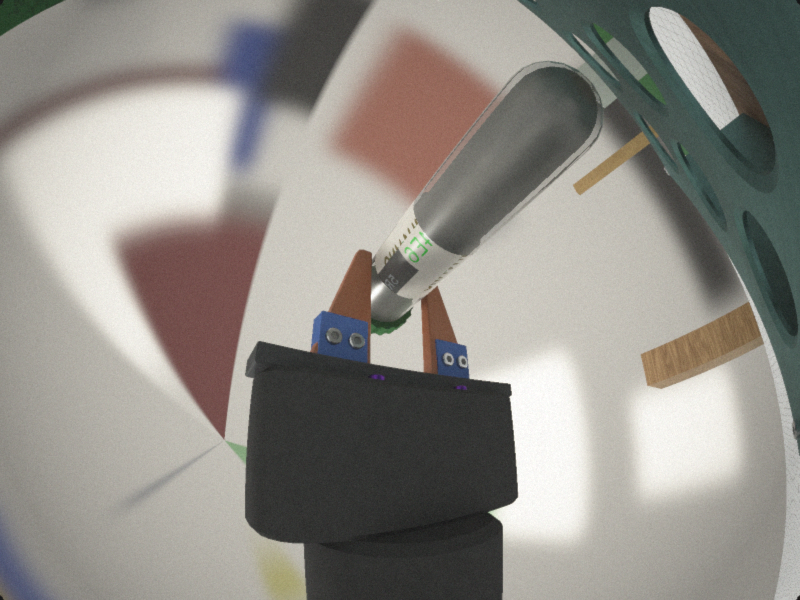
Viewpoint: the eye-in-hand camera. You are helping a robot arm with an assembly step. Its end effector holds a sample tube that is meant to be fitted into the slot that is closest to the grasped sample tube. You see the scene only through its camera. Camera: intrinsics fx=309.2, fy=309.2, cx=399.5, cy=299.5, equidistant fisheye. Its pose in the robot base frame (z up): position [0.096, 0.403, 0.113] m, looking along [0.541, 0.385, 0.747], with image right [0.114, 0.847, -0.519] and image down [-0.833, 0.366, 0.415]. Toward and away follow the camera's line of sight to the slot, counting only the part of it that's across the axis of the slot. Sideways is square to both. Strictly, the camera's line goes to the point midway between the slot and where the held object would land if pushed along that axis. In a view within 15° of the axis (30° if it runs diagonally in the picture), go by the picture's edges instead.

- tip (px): (585, 76)
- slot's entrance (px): (626, 67)
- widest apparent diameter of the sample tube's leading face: 22 px
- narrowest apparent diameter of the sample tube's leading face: 1 px
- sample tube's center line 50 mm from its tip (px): (469, 199)
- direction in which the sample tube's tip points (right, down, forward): [0.44, -0.43, -0.79]
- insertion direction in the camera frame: [0.52, -0.41, -0.75]
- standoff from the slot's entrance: 11 mm
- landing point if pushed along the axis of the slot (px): (614, 51)
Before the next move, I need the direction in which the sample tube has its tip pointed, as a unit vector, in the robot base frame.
[-0.02, -0.08, -1.00]
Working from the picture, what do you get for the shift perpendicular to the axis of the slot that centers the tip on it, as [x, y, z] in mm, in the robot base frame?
[0.8, 5.5, 0.0]
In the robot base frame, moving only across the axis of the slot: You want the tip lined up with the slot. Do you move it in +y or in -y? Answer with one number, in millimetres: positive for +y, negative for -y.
6
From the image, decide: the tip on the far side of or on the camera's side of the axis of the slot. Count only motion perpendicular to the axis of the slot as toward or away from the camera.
camera's side
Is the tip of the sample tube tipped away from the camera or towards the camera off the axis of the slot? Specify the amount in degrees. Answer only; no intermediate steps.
towards, 3°
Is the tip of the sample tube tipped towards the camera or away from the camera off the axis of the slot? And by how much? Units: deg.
towards, 3°
